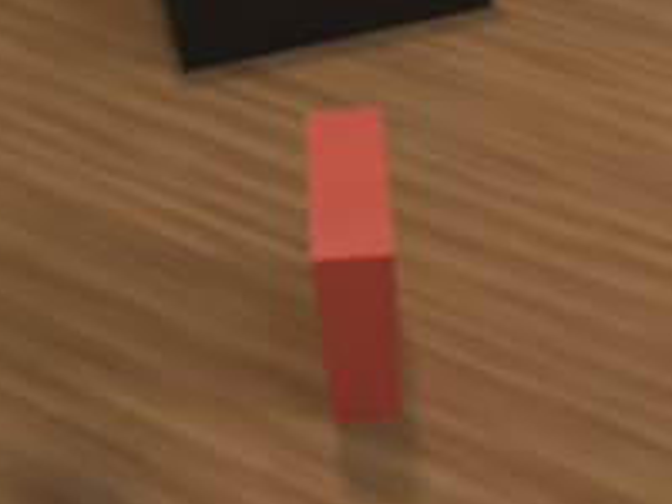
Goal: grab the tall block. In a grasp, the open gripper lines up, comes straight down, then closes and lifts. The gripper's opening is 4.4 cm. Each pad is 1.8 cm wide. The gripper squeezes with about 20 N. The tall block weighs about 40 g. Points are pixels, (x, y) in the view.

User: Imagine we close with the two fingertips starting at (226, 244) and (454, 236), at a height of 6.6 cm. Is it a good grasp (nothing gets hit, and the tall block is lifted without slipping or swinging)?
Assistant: No.
